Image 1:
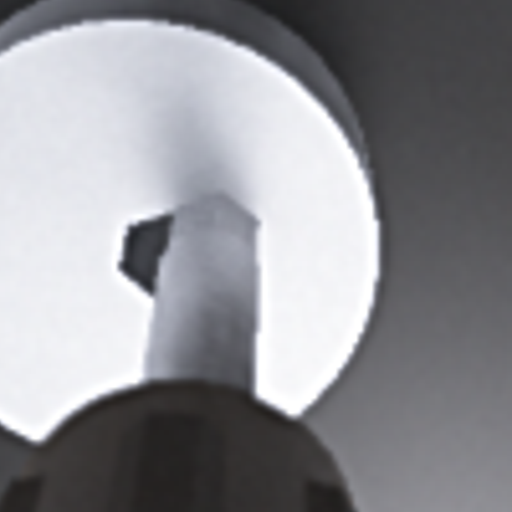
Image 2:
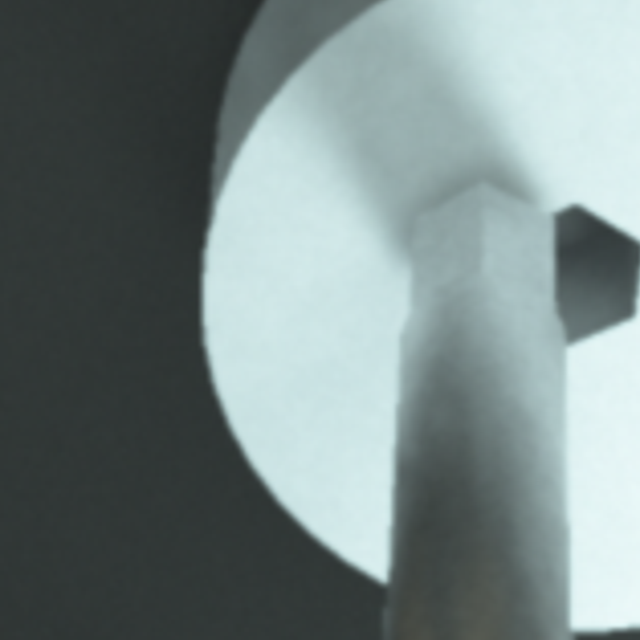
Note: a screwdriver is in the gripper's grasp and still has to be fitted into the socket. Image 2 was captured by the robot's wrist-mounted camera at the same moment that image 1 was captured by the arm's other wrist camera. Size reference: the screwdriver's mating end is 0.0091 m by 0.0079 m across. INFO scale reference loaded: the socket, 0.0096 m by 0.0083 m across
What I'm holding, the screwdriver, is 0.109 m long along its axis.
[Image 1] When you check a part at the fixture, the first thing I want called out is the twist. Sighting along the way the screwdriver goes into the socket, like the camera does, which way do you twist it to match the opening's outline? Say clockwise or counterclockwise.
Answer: clockwise

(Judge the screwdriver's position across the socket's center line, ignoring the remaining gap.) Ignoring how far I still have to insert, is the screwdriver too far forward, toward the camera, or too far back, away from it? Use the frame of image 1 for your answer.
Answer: It's too far forward.

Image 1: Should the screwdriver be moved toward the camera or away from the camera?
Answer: away from the camera

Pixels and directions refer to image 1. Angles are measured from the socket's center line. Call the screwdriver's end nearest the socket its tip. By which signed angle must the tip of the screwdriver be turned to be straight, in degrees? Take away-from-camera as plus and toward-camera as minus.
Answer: -2°

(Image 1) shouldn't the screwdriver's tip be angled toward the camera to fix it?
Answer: yes

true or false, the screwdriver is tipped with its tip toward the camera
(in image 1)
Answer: false

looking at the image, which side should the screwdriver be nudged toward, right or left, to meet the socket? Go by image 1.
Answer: left

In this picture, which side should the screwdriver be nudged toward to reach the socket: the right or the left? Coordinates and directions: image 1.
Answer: It should be nudged toward the left.
